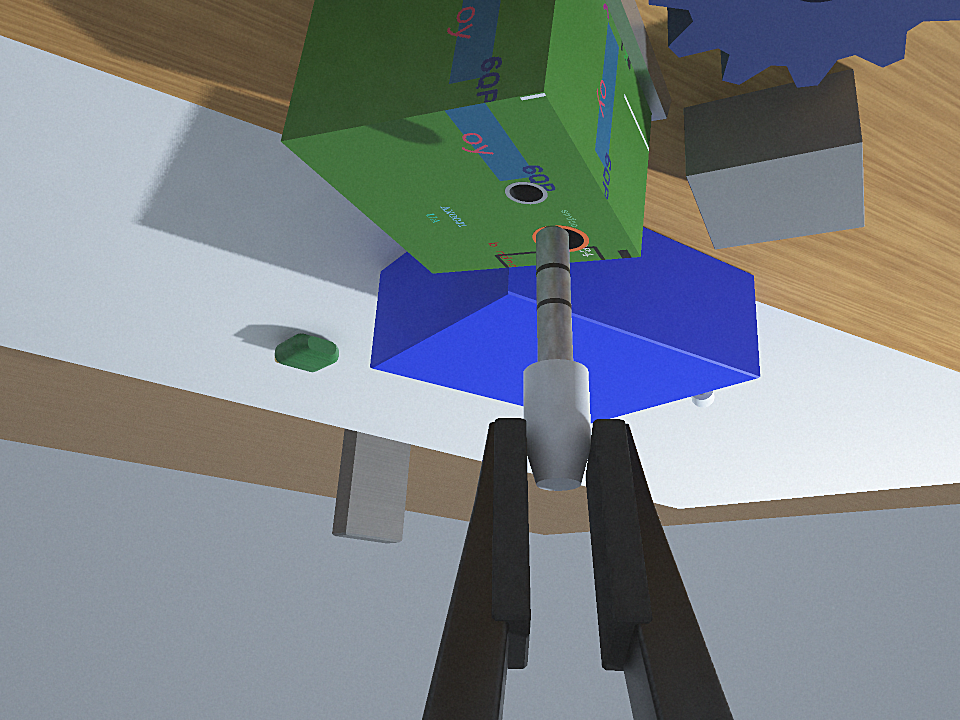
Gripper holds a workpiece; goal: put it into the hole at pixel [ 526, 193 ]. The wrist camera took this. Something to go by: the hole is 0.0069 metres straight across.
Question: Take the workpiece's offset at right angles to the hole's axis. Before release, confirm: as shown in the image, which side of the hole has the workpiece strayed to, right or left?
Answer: Right
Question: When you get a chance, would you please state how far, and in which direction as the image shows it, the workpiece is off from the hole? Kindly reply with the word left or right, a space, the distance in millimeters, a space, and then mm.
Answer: right 6.0 mm
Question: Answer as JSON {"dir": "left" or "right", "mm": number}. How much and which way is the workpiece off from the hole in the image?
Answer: {"dir": "right", "mm": 6.0}
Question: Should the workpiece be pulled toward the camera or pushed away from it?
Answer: pushed
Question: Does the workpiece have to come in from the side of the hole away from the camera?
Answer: No
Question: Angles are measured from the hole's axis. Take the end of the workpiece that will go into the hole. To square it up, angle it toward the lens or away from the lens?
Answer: Toward the lens
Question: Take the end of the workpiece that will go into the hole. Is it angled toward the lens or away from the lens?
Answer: Away from the lens
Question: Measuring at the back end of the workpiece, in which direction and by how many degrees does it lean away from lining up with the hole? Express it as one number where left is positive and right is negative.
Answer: -7°
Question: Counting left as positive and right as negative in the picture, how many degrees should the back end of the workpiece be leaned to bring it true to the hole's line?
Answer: 7°
